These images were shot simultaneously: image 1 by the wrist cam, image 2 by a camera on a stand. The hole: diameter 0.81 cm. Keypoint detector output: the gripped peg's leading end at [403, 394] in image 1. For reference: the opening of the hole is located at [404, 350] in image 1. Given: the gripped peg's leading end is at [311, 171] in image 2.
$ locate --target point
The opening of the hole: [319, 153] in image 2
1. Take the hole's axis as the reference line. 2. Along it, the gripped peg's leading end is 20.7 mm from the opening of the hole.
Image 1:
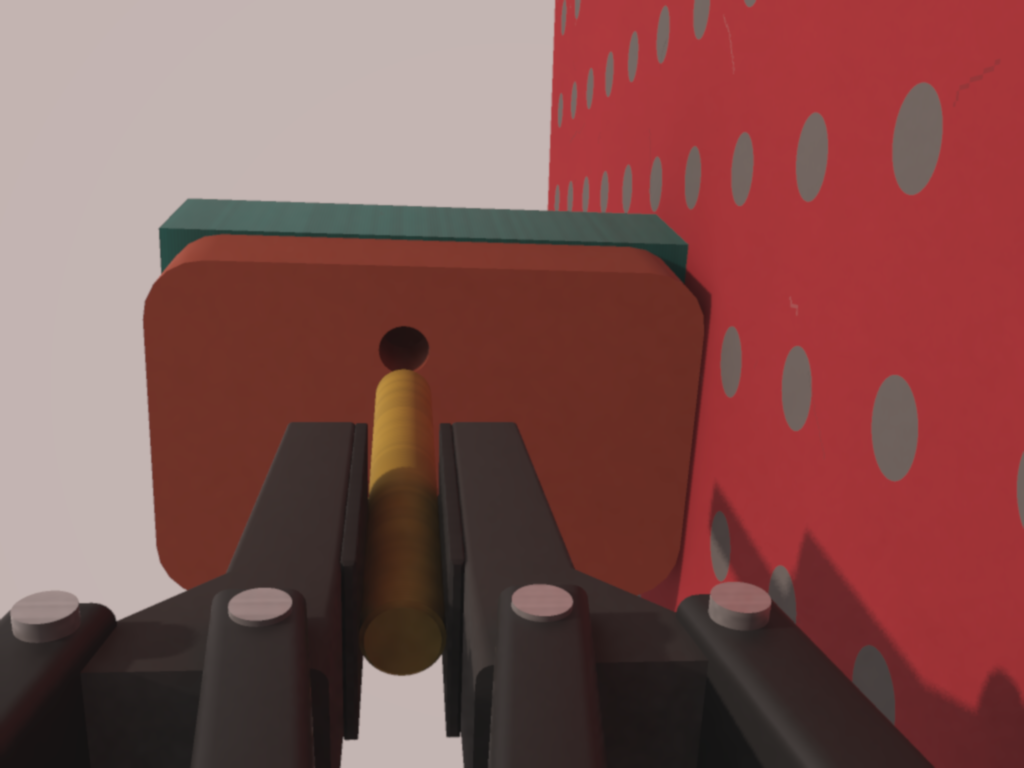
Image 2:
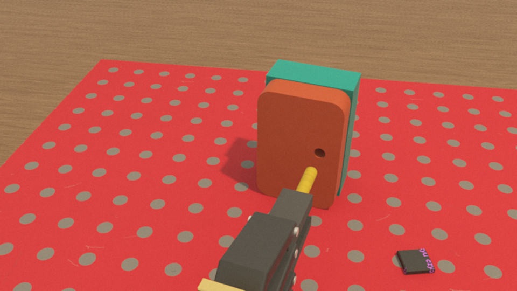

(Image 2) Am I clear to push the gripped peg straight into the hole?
Yes. It's lined up and straight, so push it straight in.
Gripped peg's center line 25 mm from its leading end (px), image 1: [403, 464]
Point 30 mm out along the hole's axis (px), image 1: [403, 418]
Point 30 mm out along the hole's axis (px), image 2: [307, 179]
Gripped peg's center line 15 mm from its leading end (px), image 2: [305, 185]
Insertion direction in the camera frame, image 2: [0.34, -0.54, 0.77]
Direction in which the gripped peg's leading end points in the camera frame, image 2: [0.34, -0.54, 0.77]
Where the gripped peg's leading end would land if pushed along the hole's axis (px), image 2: [319, 153]
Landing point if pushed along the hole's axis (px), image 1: [403, 350]
